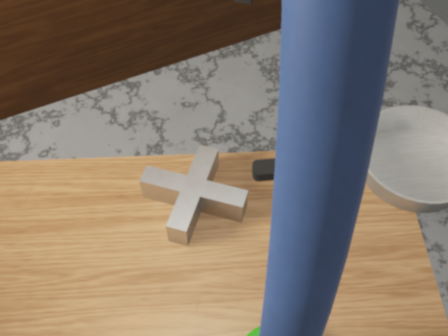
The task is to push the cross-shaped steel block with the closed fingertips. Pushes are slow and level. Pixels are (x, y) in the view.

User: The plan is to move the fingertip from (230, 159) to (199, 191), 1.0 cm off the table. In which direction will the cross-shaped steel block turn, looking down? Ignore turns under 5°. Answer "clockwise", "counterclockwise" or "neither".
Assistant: counterclockwise
